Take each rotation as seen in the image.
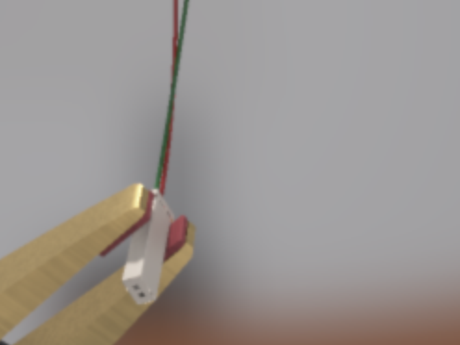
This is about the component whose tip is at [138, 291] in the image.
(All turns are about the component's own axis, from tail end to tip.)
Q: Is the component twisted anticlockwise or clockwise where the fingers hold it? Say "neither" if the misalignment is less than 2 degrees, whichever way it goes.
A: Clockwise
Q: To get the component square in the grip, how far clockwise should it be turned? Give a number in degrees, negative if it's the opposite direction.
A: -21
